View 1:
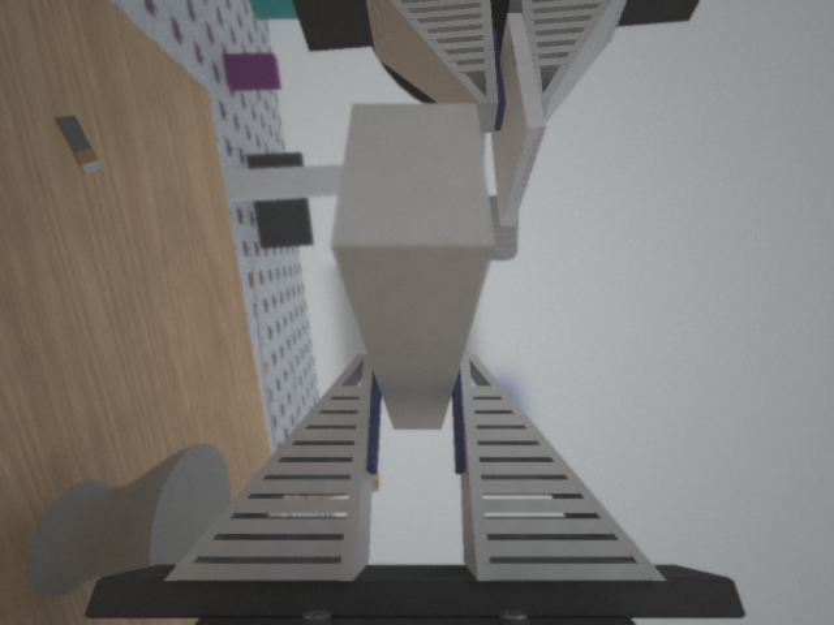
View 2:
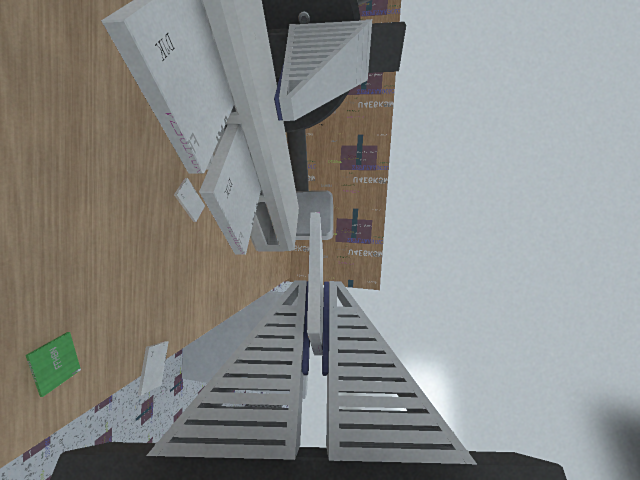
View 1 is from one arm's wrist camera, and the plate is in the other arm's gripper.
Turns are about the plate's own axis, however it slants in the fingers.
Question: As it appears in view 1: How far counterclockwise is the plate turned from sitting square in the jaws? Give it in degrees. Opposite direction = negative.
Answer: -4

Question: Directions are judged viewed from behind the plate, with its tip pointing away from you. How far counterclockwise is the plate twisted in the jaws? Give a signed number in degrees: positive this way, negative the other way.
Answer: 4

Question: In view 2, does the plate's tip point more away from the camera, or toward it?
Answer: away

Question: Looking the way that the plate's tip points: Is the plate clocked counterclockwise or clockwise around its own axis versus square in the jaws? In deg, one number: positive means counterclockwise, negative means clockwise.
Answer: 4

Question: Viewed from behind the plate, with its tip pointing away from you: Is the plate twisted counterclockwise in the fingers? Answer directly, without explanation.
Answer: yes
